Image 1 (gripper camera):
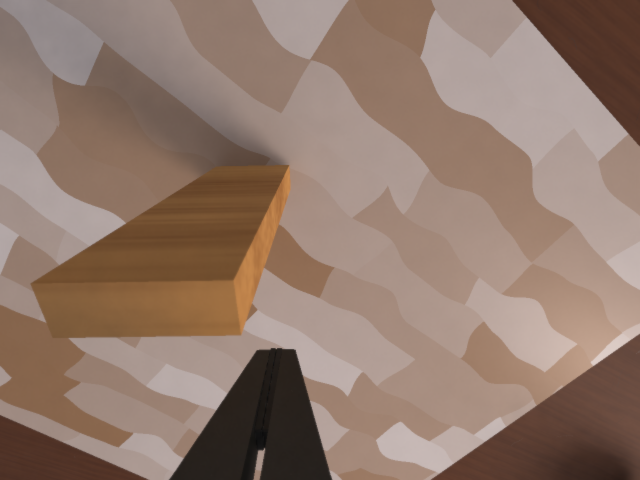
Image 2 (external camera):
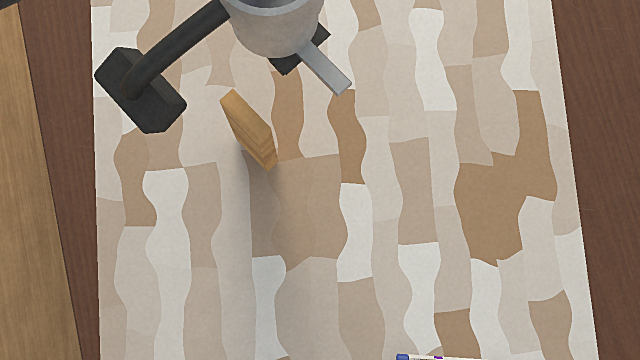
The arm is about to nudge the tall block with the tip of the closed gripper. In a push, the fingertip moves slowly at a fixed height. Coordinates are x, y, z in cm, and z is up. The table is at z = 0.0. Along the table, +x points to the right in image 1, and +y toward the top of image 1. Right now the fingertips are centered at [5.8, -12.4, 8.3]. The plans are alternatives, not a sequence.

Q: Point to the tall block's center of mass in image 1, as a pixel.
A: [223, 213]

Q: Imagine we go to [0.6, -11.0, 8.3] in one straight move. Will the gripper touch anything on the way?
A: No

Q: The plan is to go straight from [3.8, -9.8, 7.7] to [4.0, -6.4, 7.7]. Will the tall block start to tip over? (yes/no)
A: yes
